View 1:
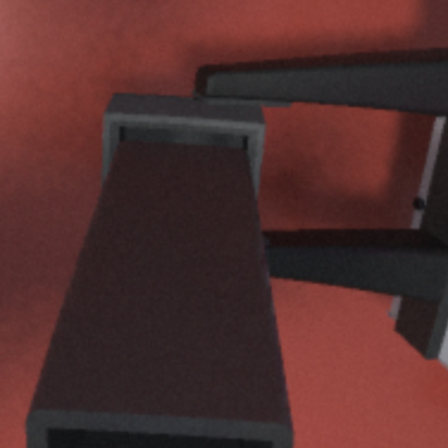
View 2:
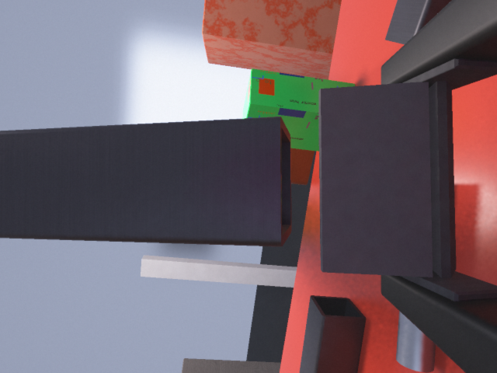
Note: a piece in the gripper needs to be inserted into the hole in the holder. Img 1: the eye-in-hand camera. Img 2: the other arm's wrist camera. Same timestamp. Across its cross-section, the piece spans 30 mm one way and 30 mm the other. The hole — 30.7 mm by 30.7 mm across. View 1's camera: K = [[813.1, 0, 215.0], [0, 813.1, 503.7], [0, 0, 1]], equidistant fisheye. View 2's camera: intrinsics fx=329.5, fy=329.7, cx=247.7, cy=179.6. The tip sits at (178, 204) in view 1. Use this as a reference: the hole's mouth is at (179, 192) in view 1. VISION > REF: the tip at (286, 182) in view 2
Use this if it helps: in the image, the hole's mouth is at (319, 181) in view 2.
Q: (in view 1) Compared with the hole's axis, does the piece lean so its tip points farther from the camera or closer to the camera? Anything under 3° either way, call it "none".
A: none
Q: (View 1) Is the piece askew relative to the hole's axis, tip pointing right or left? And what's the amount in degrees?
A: 0°
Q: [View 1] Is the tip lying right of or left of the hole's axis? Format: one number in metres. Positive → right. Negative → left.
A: +0.0001
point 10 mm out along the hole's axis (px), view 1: (178, 206)
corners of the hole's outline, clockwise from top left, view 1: (118, 128), (249, 137), (236, 253), (114, 245)
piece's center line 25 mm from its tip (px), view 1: (175, 244)
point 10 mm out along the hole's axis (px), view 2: (281, 182)
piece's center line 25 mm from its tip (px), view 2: (198, 183)
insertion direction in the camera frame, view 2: [0.98, -0.01, -0.21]
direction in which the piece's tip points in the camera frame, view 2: [0.98, -0.01, -0.21]
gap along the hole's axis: 0.0086 m
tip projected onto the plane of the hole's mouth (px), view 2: (319, 182)
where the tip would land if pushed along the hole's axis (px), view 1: (179, 192)
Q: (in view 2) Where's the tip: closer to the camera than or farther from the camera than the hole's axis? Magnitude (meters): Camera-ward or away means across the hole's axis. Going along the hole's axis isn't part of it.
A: 0.0001 m closer
